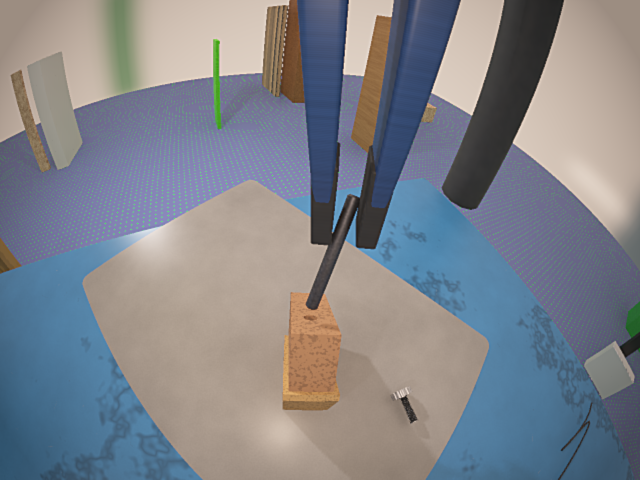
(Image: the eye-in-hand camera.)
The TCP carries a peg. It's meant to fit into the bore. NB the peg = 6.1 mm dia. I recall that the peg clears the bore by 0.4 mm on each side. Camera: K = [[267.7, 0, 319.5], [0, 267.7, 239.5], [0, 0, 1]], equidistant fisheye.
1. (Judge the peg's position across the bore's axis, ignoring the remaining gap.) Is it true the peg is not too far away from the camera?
Yes
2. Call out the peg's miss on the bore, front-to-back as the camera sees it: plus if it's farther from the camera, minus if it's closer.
-7.6 mm
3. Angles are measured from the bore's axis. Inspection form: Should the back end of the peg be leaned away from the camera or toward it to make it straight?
The back end should be leaned 6° away from the camera.
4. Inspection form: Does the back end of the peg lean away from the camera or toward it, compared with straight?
The back end leans 6° toward the camera.
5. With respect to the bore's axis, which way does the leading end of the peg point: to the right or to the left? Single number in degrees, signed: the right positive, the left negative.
-15
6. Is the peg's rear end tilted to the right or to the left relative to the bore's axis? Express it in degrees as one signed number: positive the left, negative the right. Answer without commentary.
-15
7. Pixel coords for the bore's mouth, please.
(310, 317)
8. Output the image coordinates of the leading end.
(310, 307)
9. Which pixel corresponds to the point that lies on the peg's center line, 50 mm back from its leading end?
(350, 206)
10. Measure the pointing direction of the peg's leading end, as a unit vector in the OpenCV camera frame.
[-0.34, 0.92, 0.21]
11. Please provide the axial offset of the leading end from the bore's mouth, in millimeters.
8.3 mm
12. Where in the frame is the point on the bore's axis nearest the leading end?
(311, 302)
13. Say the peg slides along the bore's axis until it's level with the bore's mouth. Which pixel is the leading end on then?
(309, 323)
